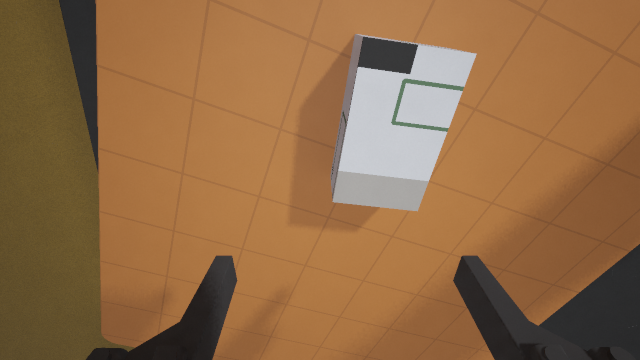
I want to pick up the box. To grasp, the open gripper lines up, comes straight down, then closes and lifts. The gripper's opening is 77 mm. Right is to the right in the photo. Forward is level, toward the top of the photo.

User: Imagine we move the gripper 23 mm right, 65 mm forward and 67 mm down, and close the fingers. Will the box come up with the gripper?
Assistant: Yes
